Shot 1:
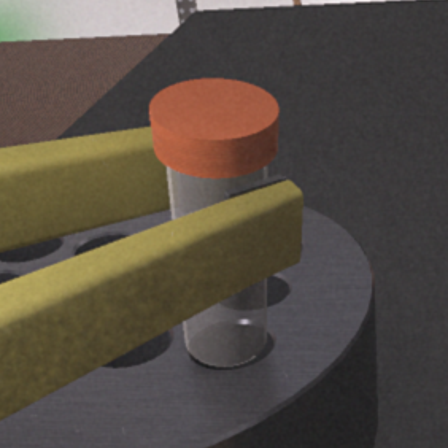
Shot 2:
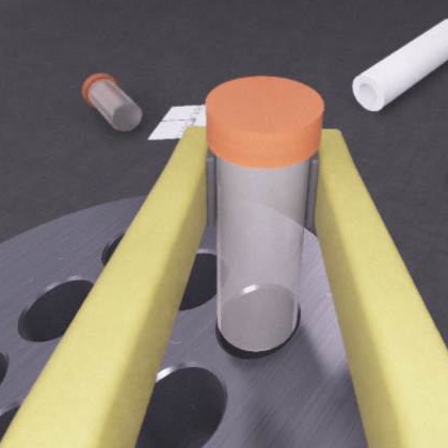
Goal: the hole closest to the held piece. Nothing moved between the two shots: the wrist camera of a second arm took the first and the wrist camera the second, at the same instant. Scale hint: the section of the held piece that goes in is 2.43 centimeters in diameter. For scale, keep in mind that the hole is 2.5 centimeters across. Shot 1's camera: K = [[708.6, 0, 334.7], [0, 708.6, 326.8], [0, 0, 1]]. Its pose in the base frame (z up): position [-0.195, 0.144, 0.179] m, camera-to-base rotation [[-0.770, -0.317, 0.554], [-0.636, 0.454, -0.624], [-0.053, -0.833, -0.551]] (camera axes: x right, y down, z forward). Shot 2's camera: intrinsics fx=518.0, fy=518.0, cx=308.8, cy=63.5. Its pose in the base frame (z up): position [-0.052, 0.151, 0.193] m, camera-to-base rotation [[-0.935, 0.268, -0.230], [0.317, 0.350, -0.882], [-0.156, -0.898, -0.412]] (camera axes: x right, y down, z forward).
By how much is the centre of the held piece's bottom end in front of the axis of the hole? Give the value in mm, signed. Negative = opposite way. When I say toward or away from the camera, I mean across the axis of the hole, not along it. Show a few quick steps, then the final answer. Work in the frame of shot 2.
Shot 2: tip at [257, 317], hole at [258, 318]
Shot 1: tip at [226, 339], hole at [232, 343]
Let g be the gap along the axis, d the offset away from shot 2's camera, and s the offset to the right in shot 2
s ≈ -0.1 mm
In shot 2 it looks 0.3 mm out along the axis: 0.66 g + 0.75 d = 0.3
In shot 1 it looks -1.5 mm across the axis (right is positive): 0.79 d + 0.61 s = -1.5
Solving: g = 2.5 mm, d = -1.8 mm
Answer: 1.8
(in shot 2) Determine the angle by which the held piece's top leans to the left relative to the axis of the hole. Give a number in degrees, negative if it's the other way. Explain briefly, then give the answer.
Tip at [257, 317]
50 mm back along its center line: [262, 184]
If it were straight, that would be at [220, 187]
The difference has a component of 40.6 px to the right
At about 3.81 px/mm, that's 40.6 / 3.81 = 10.7 mm
Its top leans asin(10.7 / 50) = 12° that way, so its tip points to the left
Answer: -12
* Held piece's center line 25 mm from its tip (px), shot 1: [223, 275]
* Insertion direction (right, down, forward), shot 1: [0.05, 0.83, 0.55]
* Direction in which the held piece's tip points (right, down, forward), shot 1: [-0.07, 0.72, 0.69]
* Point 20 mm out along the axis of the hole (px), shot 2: [244, 271]
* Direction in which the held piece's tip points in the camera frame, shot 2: [-0.07, 0.91, 0.41]
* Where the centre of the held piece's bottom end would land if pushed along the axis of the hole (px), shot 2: [259, 323]
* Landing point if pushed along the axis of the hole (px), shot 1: [227, 346]
